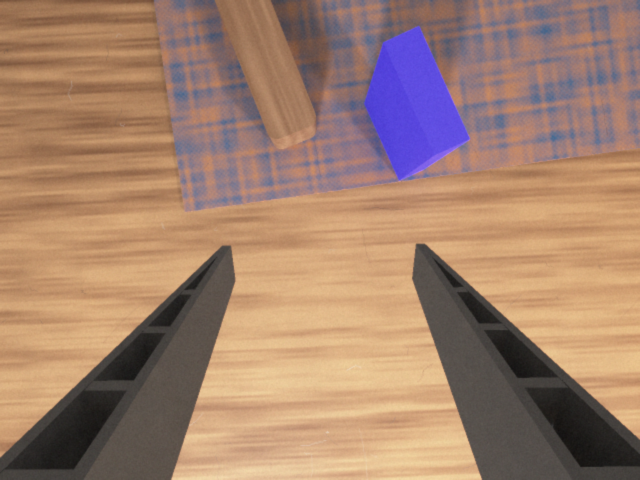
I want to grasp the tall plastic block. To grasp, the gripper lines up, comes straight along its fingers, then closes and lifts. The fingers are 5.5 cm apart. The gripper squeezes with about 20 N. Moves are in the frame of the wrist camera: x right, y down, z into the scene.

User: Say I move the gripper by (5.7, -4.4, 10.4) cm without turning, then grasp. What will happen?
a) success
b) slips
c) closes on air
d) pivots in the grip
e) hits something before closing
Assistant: b

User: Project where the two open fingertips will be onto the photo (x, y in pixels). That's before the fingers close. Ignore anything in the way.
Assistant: (371, 176) and (465, 175)

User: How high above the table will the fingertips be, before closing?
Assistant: 1.0 cm
